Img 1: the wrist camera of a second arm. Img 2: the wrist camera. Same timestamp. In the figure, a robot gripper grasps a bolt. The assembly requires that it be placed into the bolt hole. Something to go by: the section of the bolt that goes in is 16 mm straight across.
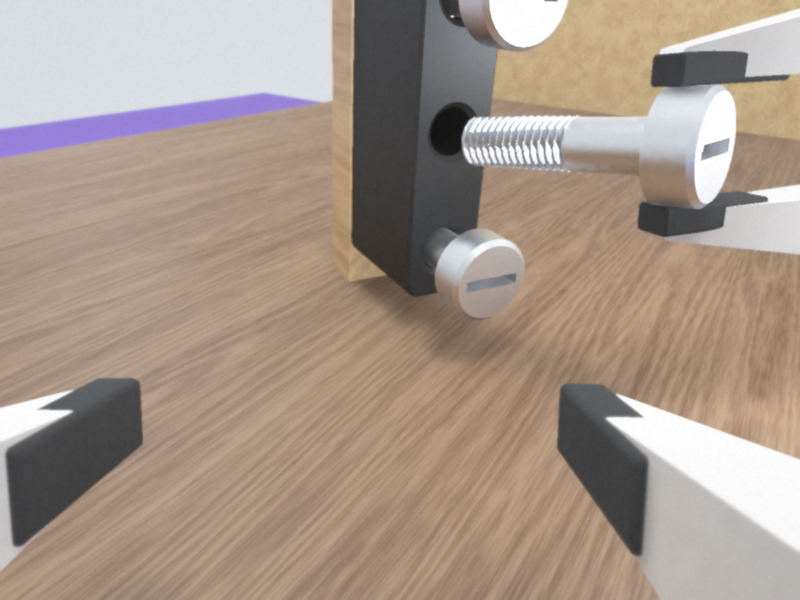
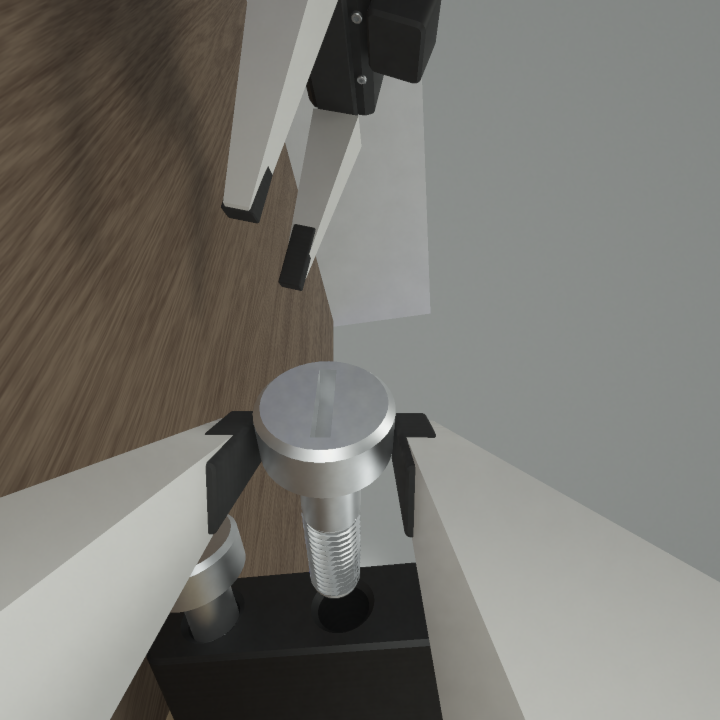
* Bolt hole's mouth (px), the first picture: (453, 133)
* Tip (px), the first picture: (475, 141)
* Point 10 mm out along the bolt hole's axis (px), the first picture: (469, 139)
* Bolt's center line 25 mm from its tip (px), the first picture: (540, 143)
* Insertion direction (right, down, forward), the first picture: [-0.46, -0.43, 0.77]
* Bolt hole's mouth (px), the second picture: (342, 603)
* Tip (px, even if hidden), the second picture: (335, 574)
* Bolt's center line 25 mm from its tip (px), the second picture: (332, 530)
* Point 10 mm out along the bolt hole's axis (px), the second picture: (337, 580)
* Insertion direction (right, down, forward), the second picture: [0.15, 0.93, 0.33]
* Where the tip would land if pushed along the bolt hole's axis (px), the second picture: (341, 604)
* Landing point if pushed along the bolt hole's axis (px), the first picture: (454, 133)

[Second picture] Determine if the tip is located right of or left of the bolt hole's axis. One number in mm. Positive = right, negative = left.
0

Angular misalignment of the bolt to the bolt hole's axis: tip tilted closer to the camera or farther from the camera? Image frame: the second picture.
Farther

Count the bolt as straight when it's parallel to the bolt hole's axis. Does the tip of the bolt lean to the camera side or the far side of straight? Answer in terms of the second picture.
It leans to the far side, by 19.7°.

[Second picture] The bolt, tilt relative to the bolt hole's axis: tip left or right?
Left

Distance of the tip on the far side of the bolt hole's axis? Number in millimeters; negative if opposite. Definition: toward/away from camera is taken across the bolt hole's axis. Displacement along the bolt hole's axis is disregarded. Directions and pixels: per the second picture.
0
